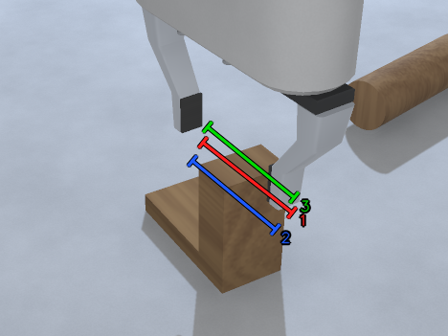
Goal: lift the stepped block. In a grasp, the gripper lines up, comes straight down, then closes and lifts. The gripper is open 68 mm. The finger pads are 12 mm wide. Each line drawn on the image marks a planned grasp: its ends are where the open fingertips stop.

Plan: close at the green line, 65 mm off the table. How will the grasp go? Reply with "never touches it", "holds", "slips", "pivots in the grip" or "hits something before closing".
never touches it
